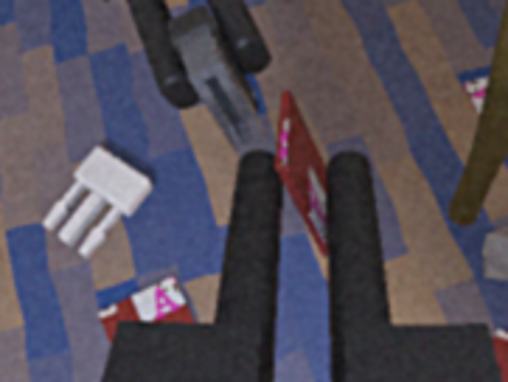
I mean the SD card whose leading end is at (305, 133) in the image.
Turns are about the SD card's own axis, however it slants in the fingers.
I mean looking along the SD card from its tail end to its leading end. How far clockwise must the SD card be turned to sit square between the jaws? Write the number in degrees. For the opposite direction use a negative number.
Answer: +23
